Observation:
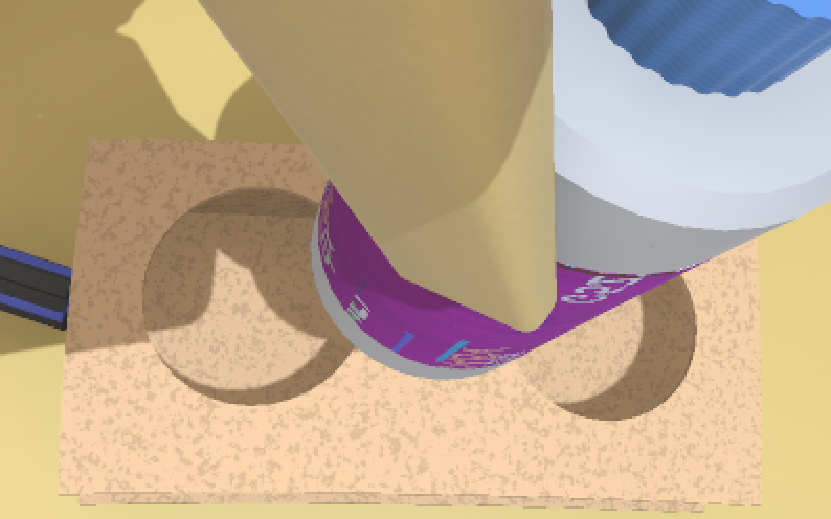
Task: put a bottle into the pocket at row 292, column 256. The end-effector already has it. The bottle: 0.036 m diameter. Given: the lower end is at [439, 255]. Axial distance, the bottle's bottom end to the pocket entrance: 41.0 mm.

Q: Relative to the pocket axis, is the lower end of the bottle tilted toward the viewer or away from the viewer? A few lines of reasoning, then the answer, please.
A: Lower end at [439, 255]
50 mm back along its center line: [566, 114]
If it were straight, that would be at [568, 91]
The difference has a component of 20.9 px toward the viewer
At about 8.9 px/mm, that's 20.9 / 8.9 = 2.3 mm
Its top leans asin(2.3 / 50) = 3° that way, so its lower end points away from the viewer
Final answer: away
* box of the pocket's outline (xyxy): [142, 187, 368, 404]
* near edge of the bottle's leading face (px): [398, 359]
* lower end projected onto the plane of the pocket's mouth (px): [387, 327]
